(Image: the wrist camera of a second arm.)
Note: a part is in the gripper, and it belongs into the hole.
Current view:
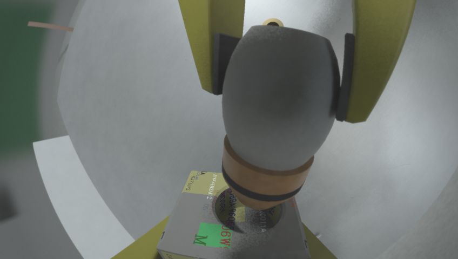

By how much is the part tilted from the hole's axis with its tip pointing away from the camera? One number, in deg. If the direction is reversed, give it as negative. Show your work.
If it were straight, the part would be seen about 47° from end-on
It's seen about 43° from end-on
Its tail end leans 47 - 43 = 4° toward the camera, so its tip points away from the camera
Answer: 4
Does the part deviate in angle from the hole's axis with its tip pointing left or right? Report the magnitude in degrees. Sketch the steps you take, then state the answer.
Tip at (257, 191)
30 mm back along its center line: (278, 108)
If it were straight, that would be at (267, 104)
The difference has a component of 10.2 px right
At about 3.93 px/mm, that's 10.2 / 3.93 = 2.6 mm
Its tail end leans asin(2.6 / 30) = 5° that way, so its tip points left
Answer: 5° left
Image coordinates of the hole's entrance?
(249, 204)
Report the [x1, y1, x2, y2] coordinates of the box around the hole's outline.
[214, 182, 283, 232]
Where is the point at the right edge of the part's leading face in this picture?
(279, 195)
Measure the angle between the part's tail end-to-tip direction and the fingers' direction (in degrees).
8
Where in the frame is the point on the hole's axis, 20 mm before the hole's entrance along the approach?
(254, 160)
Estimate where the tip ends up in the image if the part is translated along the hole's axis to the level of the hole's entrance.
(254, 208)
